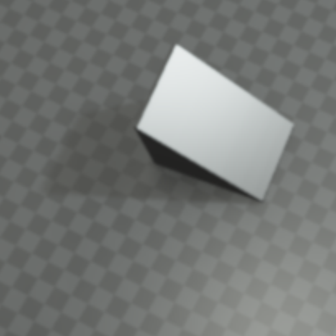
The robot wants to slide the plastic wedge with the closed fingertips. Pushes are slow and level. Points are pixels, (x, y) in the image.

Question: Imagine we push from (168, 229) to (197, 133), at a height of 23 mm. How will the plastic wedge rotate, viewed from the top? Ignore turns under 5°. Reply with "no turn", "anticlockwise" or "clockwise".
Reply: no turn
